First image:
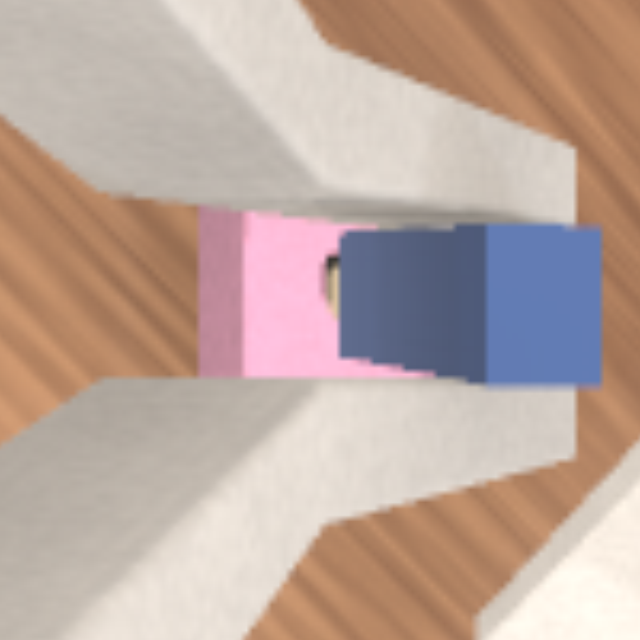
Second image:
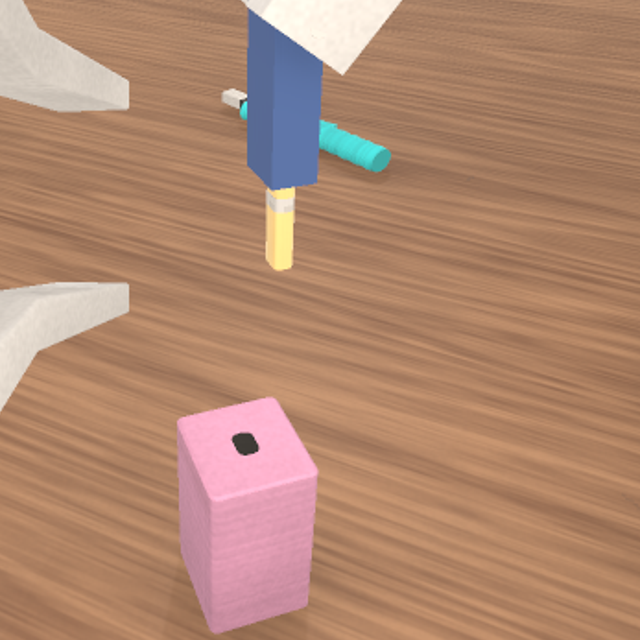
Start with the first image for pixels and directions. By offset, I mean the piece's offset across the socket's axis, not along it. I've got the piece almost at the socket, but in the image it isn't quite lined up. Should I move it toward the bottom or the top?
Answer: top
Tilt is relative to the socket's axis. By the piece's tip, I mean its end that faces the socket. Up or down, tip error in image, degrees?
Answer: Up 2°
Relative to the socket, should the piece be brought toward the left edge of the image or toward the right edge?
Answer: It should be brought toward the right edge.
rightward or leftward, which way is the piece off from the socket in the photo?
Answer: leftward
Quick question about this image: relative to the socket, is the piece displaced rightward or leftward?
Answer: It's displaced leftward.
